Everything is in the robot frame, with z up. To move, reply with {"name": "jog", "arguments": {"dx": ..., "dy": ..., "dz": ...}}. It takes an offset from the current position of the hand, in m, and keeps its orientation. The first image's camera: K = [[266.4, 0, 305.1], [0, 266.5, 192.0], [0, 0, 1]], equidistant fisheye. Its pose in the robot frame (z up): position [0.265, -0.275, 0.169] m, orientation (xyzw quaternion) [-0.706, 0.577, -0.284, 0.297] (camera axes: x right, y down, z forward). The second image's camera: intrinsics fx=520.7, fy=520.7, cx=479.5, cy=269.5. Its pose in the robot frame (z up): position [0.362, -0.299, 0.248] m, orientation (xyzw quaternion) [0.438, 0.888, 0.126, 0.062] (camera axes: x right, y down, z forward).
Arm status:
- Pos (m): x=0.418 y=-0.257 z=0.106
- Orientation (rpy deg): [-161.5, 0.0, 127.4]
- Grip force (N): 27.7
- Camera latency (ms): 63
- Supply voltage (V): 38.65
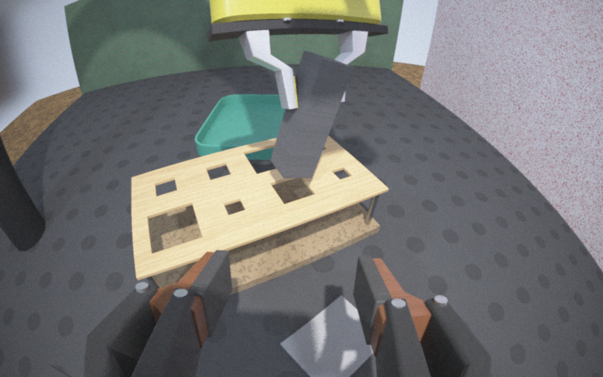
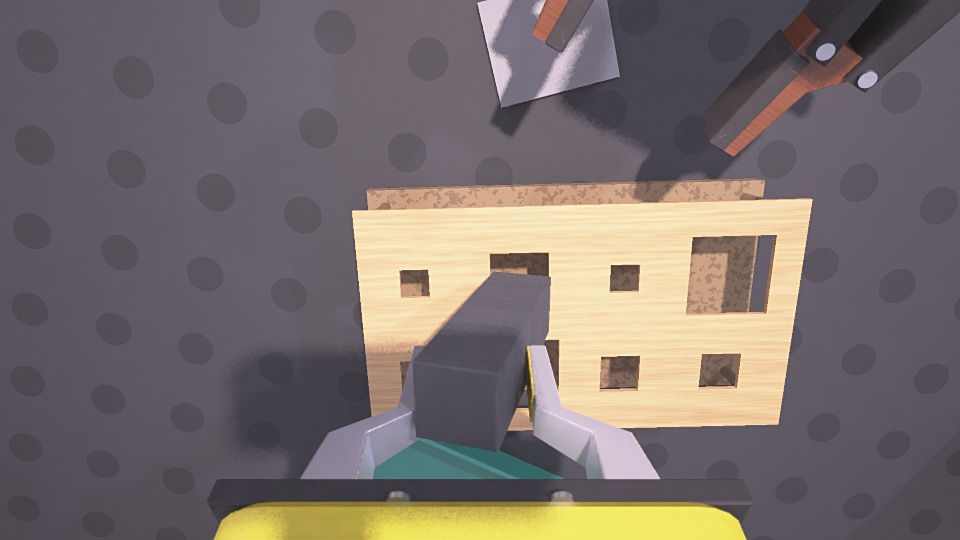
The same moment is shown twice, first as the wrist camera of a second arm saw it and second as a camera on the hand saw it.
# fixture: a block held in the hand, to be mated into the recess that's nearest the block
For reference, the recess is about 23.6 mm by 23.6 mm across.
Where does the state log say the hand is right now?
x=0.418 y=-0.257 z=0.106
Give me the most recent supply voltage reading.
38.65 V
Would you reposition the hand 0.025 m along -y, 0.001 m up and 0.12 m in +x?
{"name": "jog", "arguments": {"dx": 0.120, "dy": -0.025, "dz": 0.001}}
